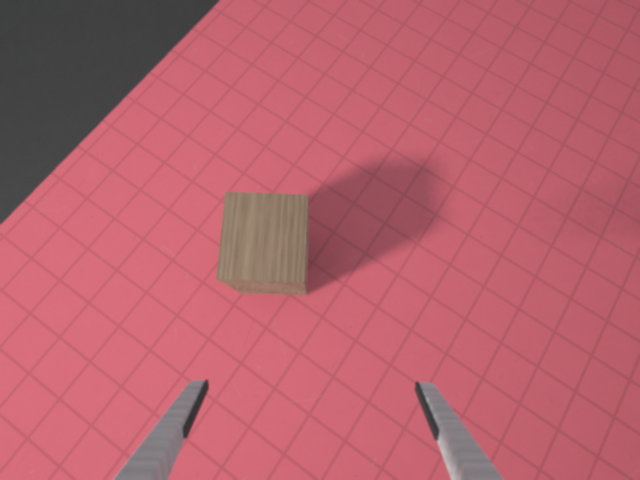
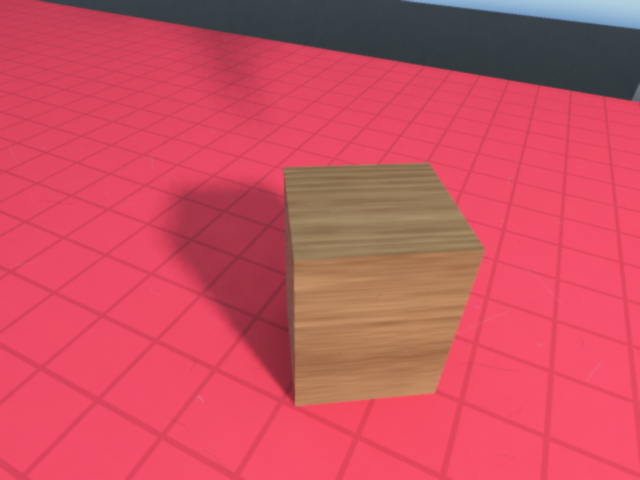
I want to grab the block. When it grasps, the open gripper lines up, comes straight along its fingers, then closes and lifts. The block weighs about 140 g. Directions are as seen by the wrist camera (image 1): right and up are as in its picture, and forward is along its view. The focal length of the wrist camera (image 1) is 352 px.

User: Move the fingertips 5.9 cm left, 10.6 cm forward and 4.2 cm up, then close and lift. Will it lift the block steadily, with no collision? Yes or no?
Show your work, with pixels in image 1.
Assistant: Open fingertips: (171, 257) and (285, 258)
Their height above the table: 5.6 cm
Way in: a finger hits the block at (283, 273).
Answer: No

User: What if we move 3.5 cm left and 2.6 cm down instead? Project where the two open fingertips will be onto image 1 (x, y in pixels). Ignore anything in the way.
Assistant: (114, 453) and (320, 454)

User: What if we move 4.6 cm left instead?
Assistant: (85, 383) and (292, 385)

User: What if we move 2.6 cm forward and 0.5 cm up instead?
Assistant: (227, 348) and (399, 350)

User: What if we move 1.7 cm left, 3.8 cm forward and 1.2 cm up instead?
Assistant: (199, 325) and (359, 327)

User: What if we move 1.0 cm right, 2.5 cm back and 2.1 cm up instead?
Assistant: (214, 348) and (468, 351)

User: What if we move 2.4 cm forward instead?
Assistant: (226, 361) and (400, 363)

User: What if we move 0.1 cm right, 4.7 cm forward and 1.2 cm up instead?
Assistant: (241, 321) and (392, 323)
